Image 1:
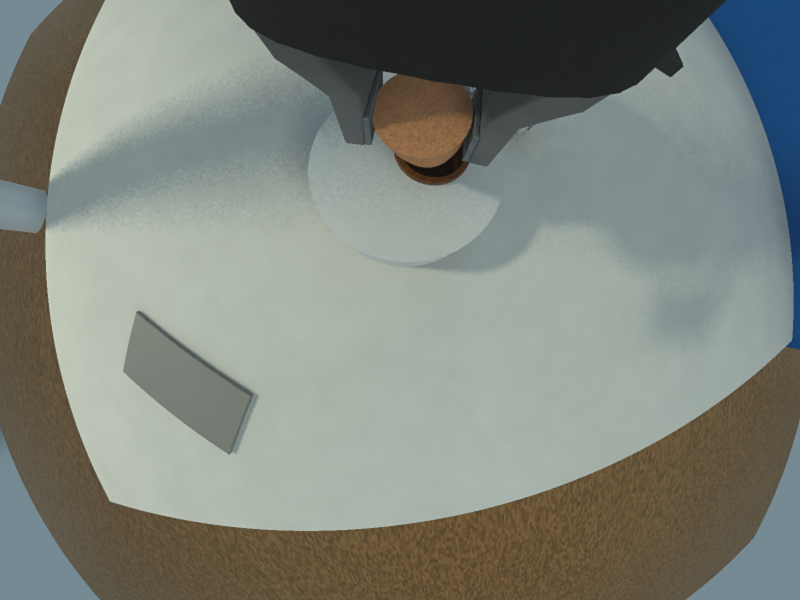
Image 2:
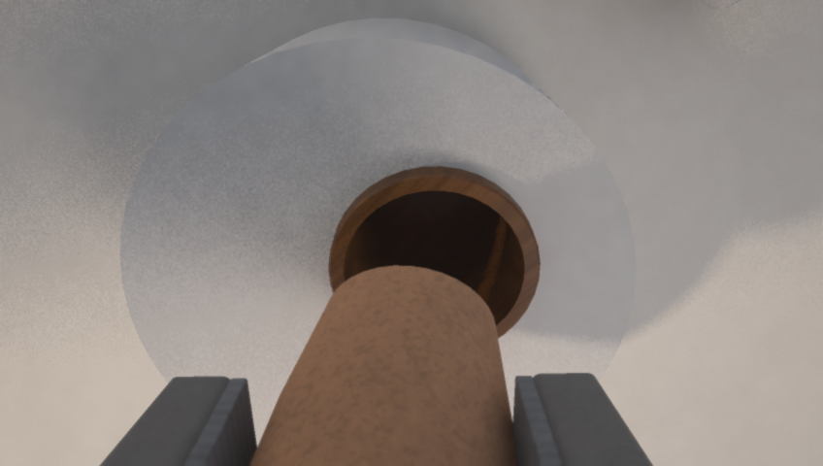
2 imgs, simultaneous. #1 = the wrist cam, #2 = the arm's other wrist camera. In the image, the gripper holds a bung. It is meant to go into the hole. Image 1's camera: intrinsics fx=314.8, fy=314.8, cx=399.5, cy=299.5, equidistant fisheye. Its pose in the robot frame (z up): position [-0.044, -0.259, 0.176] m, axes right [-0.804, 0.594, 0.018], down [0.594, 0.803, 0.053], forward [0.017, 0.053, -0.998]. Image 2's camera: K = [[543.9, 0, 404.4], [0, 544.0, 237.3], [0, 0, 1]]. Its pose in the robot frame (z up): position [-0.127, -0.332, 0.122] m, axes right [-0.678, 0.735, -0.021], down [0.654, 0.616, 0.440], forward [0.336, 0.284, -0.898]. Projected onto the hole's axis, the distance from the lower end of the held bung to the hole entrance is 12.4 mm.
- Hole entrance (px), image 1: (433, 146)
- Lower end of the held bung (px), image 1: (426, 138)
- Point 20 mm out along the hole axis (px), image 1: (439, 126)
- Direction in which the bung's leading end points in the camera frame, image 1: [0.12, -0.24, 0.96]
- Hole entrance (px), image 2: (433, 274)
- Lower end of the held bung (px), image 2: (409, 330)
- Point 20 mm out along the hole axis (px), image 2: (437, 348)
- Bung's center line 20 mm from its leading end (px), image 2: (390, 452)
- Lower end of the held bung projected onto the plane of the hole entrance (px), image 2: (410, 287)
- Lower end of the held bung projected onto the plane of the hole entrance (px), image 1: (424, 149)
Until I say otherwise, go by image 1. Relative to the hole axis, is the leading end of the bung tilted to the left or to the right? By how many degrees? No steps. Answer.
Right, 5°
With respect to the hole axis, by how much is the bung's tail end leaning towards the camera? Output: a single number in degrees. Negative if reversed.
13
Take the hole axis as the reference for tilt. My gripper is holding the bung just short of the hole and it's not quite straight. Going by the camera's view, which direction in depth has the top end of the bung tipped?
Toward the camera
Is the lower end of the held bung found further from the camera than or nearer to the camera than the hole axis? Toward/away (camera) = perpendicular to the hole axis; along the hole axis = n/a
Nearer
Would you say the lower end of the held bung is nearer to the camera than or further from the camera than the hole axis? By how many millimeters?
Nearer, 3 mm
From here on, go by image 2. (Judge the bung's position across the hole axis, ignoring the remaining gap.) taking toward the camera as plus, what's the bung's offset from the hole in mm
-2 mm
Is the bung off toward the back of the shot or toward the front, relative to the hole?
Toward the back
